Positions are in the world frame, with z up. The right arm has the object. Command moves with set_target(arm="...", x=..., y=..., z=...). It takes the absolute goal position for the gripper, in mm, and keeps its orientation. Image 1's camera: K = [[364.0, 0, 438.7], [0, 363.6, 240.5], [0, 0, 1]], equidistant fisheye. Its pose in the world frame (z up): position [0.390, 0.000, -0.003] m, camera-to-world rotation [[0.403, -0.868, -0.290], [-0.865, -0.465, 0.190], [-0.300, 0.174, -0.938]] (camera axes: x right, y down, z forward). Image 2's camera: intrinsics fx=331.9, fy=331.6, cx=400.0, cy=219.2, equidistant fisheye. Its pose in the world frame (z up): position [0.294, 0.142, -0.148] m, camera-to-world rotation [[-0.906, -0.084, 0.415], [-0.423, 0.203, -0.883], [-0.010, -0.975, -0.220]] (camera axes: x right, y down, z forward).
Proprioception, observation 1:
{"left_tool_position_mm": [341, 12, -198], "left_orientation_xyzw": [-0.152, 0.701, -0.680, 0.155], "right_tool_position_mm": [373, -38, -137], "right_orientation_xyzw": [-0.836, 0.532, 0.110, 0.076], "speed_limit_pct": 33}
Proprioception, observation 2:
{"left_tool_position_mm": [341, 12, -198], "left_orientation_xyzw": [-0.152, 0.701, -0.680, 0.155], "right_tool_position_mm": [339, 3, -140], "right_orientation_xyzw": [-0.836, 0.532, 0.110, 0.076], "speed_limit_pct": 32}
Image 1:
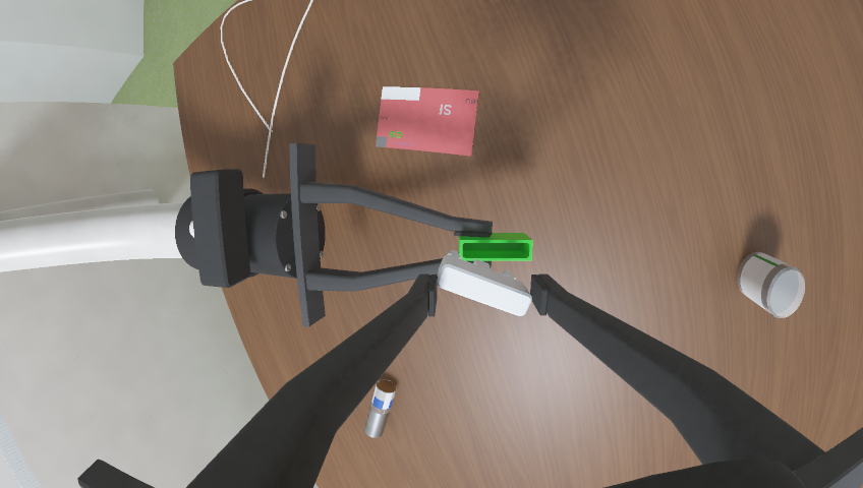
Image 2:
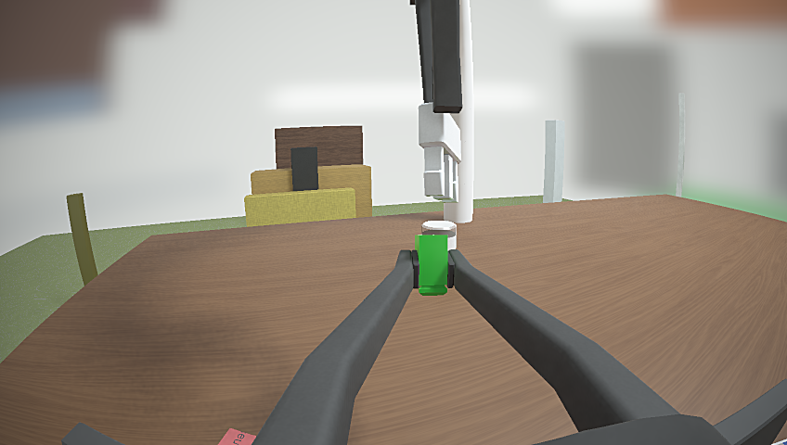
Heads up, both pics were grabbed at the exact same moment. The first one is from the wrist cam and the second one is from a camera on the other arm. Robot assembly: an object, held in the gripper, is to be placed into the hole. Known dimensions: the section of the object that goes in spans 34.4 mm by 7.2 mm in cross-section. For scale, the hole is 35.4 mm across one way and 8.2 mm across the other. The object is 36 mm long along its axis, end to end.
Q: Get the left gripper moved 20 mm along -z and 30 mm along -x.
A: set_target(arm="left", x=311, y=12, z=-218)
